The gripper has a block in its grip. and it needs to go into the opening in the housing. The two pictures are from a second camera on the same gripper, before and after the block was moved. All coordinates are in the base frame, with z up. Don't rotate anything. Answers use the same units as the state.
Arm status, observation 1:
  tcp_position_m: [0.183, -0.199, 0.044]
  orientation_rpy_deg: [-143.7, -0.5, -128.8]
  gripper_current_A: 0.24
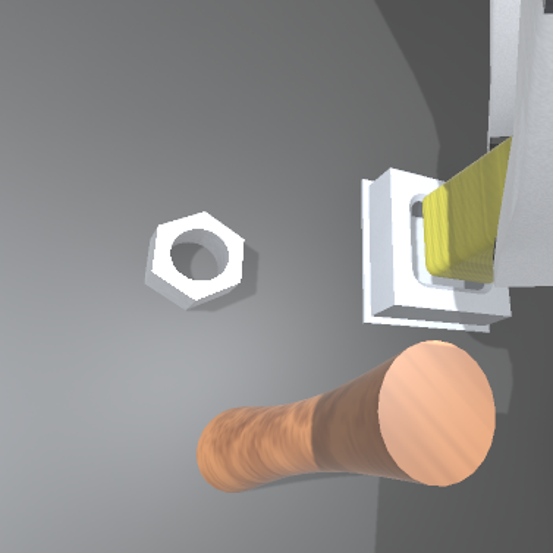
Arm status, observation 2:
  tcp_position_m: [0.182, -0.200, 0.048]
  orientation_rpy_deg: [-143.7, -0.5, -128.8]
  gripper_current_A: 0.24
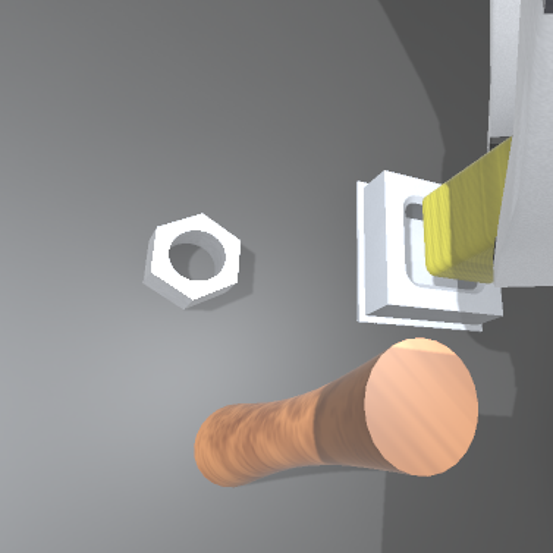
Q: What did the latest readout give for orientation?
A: [-143.7, -0.5, -128.8]

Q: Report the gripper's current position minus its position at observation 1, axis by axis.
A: [-0.001, -0.001, 0.004]
